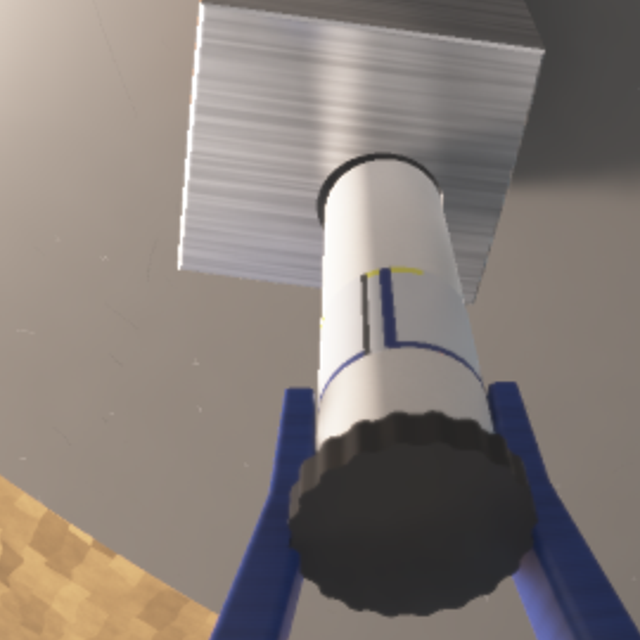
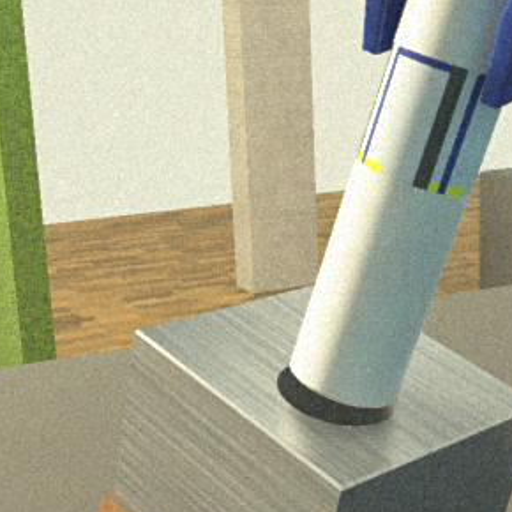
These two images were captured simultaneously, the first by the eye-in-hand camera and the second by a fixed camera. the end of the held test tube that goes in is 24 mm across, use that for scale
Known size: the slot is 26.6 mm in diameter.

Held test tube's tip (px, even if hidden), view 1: [383, 211]
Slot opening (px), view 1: [380, 207]
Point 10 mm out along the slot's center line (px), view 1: [381, 235]
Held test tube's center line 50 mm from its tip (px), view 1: [396, 340]
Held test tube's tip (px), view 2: [342, 384]
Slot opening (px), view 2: [337, 391]
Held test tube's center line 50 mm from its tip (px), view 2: [417, 163]
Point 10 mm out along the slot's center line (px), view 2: [346, 351]
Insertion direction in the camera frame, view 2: [-0.17, 0.87, 0.47]
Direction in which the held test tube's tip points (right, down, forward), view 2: [-0.28, 0.90, 0.33]
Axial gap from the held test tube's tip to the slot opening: 2.1 mm
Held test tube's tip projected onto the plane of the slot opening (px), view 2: [340, 392]
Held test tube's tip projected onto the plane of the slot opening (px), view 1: [383, 205]

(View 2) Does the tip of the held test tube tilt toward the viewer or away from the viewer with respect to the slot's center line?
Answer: Toward

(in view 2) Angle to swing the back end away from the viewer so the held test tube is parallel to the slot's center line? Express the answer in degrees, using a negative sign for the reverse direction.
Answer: -9

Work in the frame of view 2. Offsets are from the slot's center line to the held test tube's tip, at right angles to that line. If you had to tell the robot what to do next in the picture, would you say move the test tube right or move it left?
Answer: I'd say move it left.

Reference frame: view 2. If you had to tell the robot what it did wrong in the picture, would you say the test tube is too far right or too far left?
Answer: I'd say it's too far right.

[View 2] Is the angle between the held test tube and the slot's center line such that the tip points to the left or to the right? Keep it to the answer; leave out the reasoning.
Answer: Left

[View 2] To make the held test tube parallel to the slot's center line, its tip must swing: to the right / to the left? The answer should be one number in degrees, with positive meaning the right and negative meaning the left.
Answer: 6

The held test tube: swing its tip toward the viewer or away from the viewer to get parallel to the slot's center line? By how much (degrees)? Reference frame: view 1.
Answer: Toward, 11°

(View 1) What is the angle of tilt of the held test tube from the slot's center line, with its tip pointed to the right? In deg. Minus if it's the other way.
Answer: -1

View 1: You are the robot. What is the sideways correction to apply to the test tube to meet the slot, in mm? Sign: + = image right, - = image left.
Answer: -0.7 mm

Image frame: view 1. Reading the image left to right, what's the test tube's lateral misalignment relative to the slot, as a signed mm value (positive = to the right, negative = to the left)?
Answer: +0.7 mm
